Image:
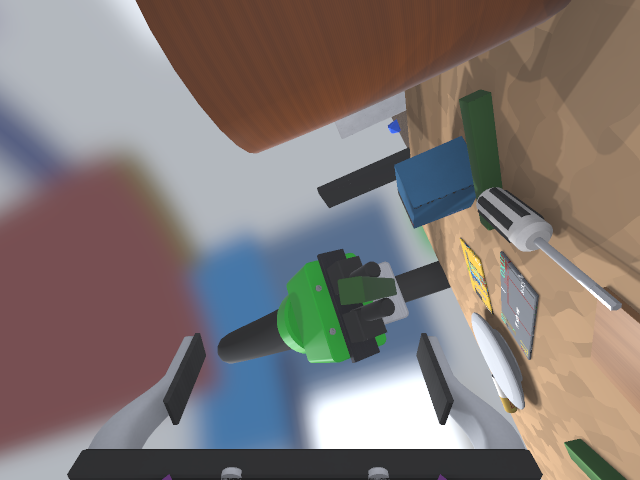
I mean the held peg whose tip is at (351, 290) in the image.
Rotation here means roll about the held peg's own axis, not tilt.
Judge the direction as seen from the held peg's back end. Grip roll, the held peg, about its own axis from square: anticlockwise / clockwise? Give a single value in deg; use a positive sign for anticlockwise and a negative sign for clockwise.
12

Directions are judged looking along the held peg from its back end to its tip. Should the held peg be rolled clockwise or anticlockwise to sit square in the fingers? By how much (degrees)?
12° clockwise
